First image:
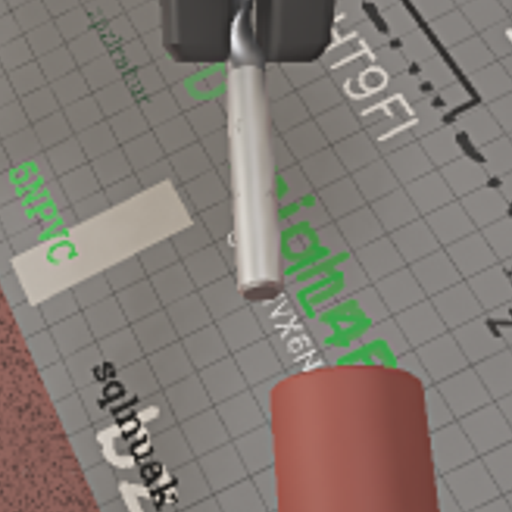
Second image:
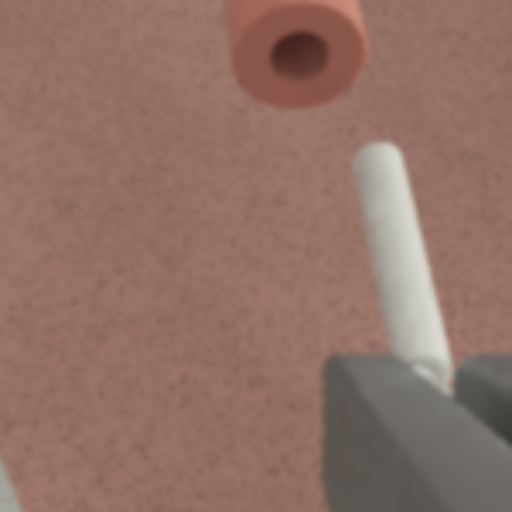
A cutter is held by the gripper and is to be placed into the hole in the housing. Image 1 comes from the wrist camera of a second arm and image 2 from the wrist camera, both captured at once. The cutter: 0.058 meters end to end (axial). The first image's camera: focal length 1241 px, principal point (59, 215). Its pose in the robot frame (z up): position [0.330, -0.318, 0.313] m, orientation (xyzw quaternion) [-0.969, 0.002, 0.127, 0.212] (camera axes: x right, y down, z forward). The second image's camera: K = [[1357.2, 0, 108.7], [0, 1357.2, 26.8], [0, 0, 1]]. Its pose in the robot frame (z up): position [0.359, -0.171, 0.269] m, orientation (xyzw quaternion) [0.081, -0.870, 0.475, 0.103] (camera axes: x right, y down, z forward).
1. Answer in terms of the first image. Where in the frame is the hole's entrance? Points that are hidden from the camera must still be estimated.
(345, 387)
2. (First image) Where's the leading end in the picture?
(261, 294)
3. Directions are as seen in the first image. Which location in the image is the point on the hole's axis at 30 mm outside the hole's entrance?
(316, 104)
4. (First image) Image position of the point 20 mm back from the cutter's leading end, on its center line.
(249, 123)
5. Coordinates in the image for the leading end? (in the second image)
(376, 157)
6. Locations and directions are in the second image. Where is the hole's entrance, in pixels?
(299, 56)
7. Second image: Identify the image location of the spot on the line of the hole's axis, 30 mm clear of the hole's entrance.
(344, 265)
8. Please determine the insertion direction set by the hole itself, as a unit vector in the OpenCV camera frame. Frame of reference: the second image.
[-0.01, -0.55, 0.84]
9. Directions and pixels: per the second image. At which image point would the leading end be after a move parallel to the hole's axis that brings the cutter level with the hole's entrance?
(357, 90)
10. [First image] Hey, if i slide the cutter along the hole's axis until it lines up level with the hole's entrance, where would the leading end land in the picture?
(269, 400)
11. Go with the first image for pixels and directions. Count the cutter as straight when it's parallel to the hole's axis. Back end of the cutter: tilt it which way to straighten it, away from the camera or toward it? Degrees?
Toward the camera, 3°
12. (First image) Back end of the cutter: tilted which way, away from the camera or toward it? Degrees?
Away from the camera, 3°
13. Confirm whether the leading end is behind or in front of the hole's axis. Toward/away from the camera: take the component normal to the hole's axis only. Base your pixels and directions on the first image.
behind
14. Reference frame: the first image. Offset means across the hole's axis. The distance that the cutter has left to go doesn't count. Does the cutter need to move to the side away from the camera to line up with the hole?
No
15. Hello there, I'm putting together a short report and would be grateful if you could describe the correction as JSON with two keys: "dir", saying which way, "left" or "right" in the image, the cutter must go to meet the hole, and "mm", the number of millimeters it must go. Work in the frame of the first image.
{"dir": "right", "mm": 7.0}
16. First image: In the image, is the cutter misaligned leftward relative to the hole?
Yes
